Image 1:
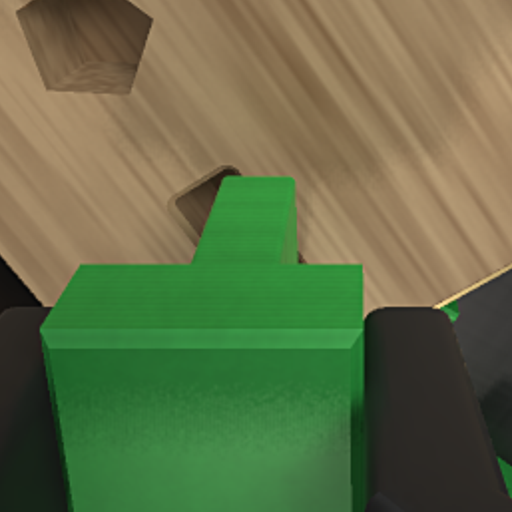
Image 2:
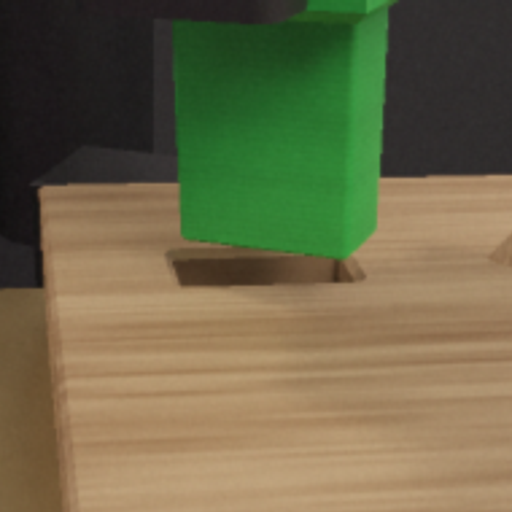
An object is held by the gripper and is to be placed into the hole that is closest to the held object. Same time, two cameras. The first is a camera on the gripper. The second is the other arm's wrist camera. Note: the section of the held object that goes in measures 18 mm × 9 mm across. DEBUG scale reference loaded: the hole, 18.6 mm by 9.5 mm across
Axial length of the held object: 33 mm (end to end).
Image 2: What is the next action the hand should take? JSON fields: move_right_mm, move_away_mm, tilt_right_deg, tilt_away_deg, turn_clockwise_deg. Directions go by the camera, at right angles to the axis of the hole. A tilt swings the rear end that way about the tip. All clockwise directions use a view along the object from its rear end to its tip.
{"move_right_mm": -1.3, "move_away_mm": 4.5, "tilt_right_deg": 3, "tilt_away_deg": 0, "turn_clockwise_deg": -33}

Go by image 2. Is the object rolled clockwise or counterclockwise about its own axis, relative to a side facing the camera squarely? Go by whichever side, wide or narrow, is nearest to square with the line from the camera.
Clockwise

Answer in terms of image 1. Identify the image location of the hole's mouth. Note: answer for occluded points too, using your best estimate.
(240, 240)

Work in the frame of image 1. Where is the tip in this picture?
(262, 239)

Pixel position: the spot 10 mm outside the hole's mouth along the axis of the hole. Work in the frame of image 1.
(225, 284)

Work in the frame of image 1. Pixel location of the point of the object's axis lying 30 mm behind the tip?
(215, 439)

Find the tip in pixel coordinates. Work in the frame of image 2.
(278, 236)

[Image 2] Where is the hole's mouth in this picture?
(263, 265)

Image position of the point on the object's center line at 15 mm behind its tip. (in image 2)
(279, 76)

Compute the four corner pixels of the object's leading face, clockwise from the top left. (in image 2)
(178, 240), (215, 213), (378, 232), (347, 262)

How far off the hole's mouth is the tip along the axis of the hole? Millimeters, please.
4.6 mm

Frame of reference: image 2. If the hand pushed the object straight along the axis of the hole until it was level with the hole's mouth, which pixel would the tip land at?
(275, 281)

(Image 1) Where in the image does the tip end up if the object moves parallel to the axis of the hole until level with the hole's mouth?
(267, 221)

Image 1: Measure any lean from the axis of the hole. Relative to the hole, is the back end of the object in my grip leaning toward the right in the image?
Yes

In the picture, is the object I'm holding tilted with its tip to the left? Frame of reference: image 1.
Yes

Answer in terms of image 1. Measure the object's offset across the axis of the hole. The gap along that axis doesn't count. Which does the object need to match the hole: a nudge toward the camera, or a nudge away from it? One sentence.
It needs a nudge away from the camera.

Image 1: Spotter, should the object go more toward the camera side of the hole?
No
